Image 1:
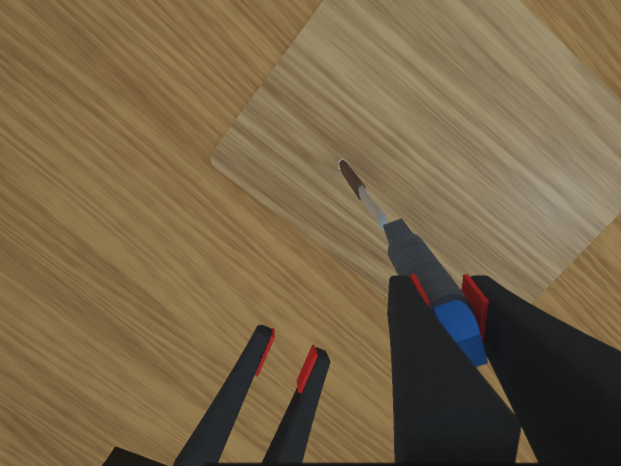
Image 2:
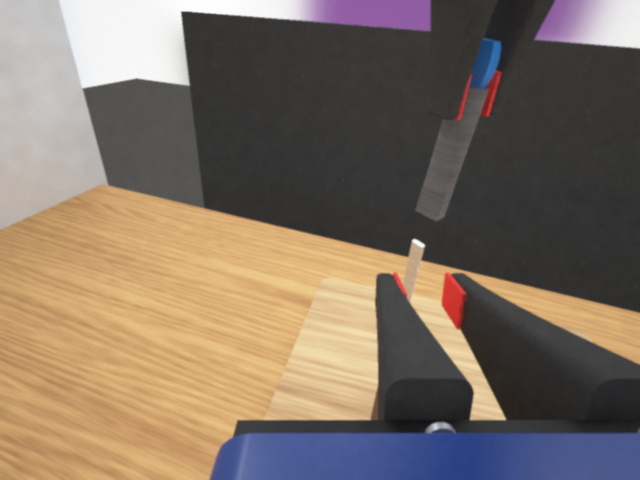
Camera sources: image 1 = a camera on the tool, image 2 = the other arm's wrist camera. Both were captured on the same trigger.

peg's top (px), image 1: (383, 221)
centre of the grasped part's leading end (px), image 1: (396, 235)
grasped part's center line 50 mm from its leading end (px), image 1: (436, 297)
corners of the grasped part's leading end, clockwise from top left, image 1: (382, 224), (401, 217), (410, 245), (391, 252)
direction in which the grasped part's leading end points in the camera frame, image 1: [-0.06, -0.35, 0.94]
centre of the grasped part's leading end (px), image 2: (429, 213)
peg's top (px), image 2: (418, 243)
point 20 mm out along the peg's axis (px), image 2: (426, 208)
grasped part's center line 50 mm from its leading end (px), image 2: (462, 111)
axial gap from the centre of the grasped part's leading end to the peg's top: 17.4 mm
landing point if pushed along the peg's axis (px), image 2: (422, 243)
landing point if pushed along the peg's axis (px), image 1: (387, 223)

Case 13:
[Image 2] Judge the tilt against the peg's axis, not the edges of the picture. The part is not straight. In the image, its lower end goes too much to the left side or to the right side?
left

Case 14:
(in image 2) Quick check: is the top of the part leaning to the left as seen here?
No.

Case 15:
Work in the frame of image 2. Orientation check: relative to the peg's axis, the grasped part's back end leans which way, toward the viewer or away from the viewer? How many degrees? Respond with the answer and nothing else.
toward, 2°

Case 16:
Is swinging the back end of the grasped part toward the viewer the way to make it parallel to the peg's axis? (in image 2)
no

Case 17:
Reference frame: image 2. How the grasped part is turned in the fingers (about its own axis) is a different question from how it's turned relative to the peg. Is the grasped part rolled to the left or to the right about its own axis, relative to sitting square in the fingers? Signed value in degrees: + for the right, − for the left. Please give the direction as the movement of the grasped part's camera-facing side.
20

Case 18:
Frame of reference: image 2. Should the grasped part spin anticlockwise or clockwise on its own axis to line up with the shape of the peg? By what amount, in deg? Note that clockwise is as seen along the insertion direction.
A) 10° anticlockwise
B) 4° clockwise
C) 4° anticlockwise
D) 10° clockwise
D

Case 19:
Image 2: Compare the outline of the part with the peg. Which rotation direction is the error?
Counterclockwise

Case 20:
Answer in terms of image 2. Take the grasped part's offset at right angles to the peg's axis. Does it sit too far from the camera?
Yes.

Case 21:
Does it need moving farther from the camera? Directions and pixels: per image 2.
No.

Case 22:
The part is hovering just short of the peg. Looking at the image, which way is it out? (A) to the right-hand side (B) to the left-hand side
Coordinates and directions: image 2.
A

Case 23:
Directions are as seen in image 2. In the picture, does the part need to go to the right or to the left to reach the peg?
It needs to go to the left.

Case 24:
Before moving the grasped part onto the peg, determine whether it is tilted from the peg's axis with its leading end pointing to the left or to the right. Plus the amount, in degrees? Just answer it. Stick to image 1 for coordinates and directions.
left, 1°

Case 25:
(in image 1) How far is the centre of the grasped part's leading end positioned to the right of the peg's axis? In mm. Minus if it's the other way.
2.0

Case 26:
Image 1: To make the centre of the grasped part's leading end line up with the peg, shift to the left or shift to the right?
left
